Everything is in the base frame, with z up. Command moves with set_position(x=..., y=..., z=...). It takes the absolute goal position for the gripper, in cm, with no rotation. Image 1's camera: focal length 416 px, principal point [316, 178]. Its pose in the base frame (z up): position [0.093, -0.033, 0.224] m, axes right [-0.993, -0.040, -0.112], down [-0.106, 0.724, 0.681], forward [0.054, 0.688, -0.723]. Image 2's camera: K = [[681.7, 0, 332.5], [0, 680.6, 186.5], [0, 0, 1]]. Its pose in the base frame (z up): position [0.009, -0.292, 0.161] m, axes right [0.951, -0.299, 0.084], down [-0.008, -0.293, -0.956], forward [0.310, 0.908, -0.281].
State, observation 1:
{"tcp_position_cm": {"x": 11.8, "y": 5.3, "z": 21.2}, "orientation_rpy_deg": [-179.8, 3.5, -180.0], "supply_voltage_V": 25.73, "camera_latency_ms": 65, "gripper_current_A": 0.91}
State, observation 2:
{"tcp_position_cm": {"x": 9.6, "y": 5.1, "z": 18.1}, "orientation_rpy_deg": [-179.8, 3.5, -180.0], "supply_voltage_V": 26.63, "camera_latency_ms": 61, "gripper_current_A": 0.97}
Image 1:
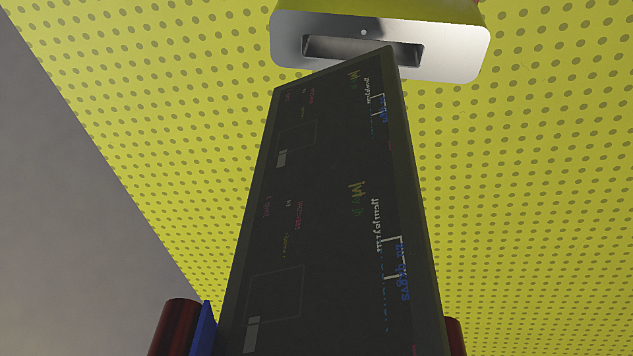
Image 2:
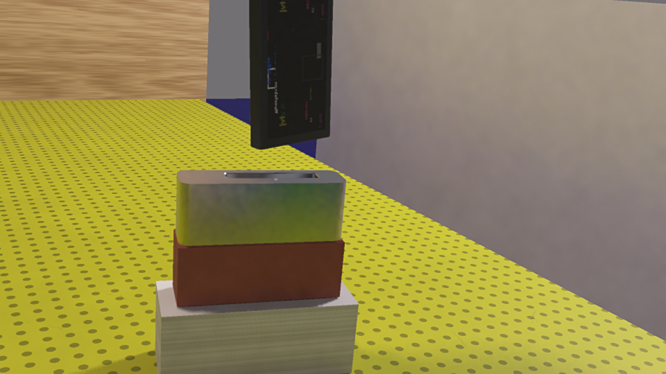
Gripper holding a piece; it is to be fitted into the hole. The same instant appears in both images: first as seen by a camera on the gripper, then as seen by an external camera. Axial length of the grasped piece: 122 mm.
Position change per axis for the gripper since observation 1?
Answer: {"x": -2.2, "y": -0.2, "z": -3.1}
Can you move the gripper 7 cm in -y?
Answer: set_position(x=9.6, y=-1.9, z=18.1)
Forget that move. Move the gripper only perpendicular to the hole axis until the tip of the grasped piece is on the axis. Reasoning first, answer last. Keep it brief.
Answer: Now at {"x": 9.6, "y": 5.1, "z": 18.1}
Move by {"x": -1.0, "y": -0.3, "z": 0.0}
x: 9.6 - 1.0 = 8.6
y: 5.1 - 0.3 = 4.8
z: 18.1 + 0.0 = 18.1
Answer: set_position(x=8.6, y=4.8, z=18.1)
